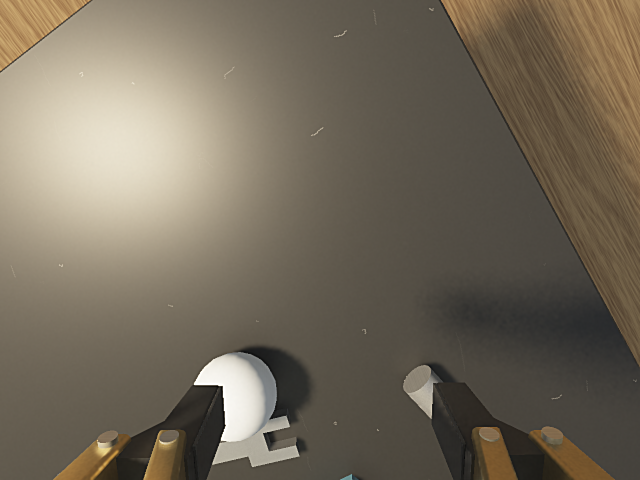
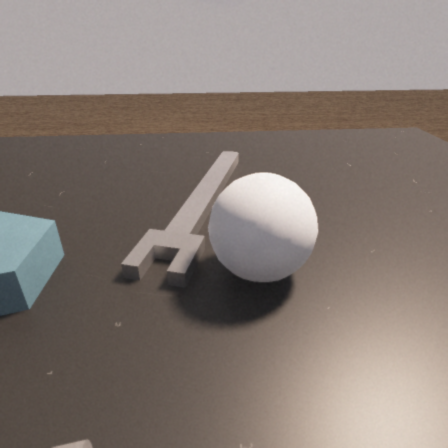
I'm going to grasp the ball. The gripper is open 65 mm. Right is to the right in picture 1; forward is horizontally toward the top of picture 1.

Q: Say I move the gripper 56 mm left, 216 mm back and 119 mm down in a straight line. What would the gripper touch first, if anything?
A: Nothing
